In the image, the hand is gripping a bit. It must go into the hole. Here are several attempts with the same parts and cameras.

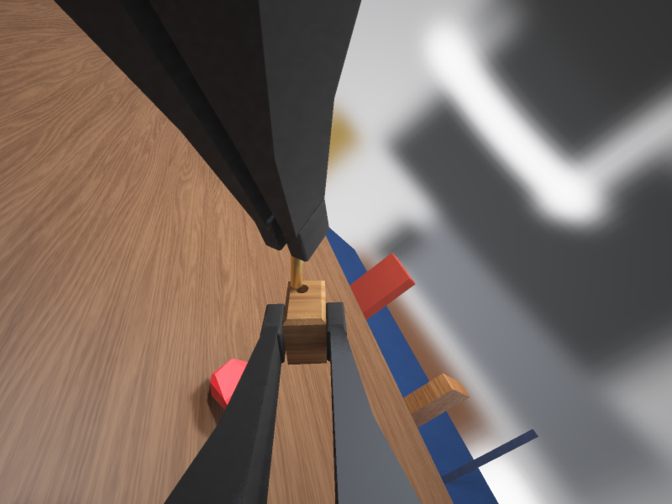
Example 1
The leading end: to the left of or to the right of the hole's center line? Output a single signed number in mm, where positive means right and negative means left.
-2.5
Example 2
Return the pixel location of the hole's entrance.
(301, 288)
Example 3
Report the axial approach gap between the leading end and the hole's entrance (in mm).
0.5 mm

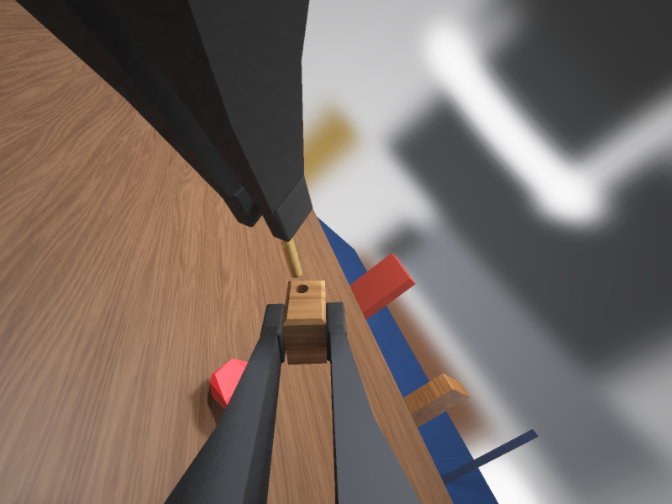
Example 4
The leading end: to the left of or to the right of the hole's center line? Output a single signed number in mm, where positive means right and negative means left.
-1.7
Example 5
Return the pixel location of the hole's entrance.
(301, 288)
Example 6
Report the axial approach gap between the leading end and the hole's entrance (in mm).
10.3 mm

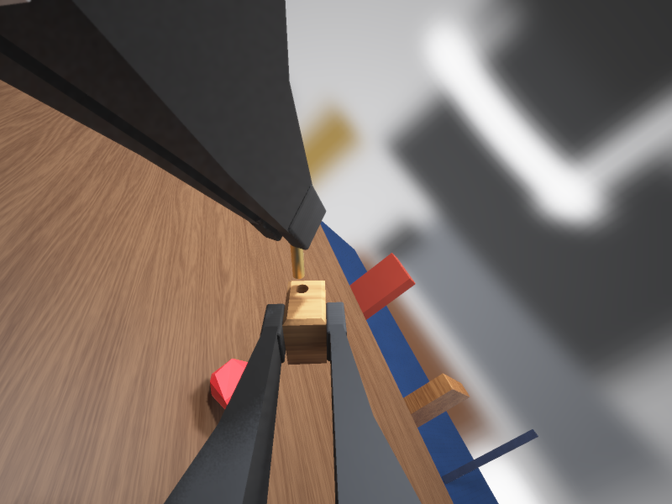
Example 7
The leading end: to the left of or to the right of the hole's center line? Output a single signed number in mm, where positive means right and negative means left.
-1.0
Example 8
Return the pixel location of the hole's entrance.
(301, 288)
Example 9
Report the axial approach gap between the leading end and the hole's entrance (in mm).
6.2 mm

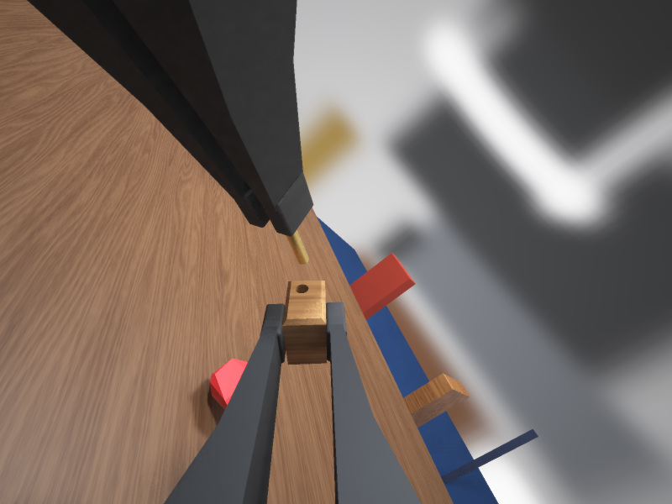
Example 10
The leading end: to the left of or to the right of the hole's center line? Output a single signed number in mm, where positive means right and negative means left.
1.9
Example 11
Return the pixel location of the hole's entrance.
(301, 288)
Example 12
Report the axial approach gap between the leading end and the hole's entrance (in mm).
8.4 mm

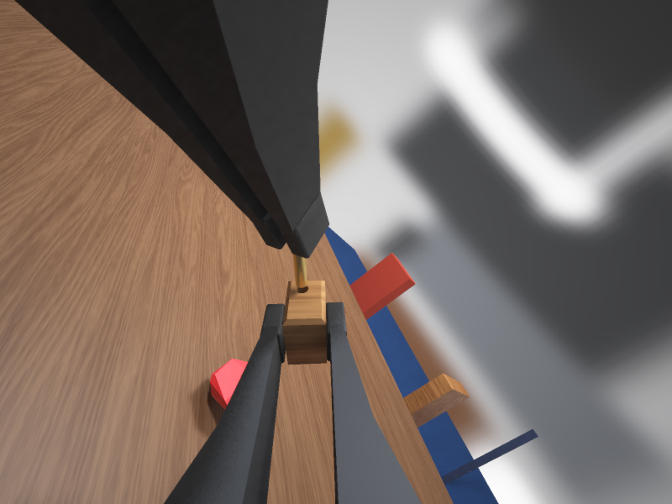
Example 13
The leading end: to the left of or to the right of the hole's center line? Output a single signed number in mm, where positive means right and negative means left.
0.0
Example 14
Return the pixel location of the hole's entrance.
(301, 288)
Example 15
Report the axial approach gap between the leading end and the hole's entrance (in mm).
2.5 mm

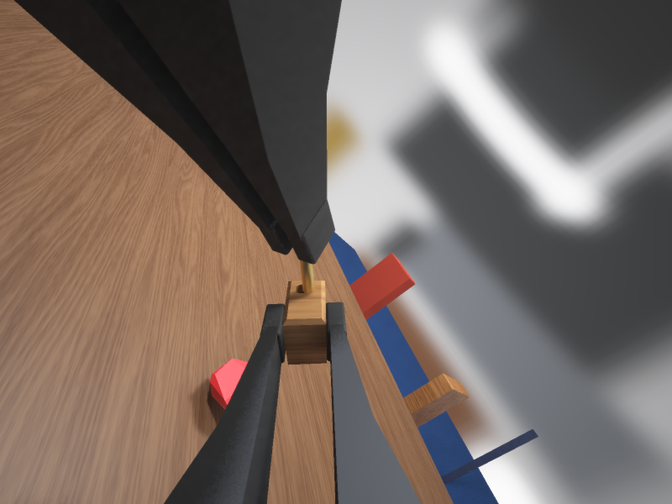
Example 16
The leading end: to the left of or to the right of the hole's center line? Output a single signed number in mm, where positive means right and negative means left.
3.2
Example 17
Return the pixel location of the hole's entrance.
(301, 288)
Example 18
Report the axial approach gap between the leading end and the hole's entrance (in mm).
0.2 mm

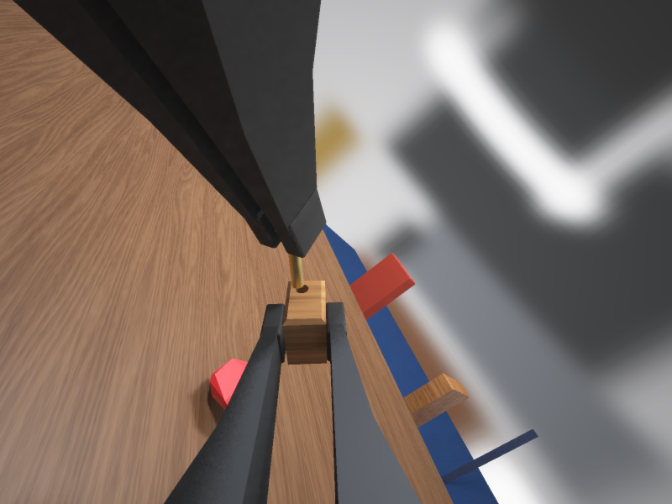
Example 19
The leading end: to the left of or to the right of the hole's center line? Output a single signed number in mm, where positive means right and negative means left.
-1.8
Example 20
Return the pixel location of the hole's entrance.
(301, 288)
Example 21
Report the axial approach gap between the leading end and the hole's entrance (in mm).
5.5 mm

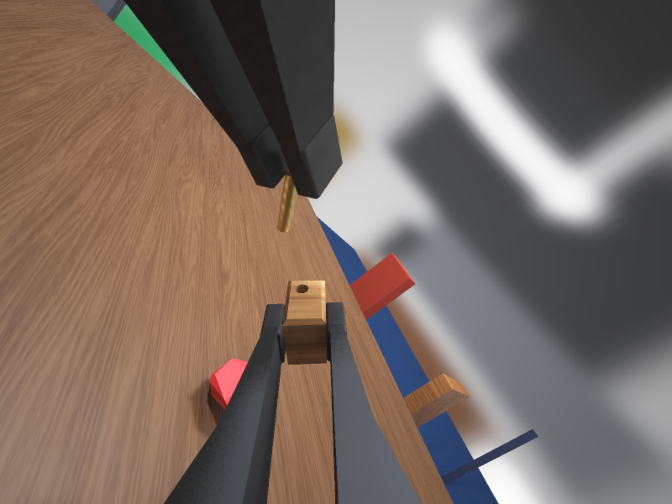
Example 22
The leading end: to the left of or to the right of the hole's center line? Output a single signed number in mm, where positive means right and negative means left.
-5.6
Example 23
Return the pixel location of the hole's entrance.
(301, 288)
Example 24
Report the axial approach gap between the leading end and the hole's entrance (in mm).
30.6 mm
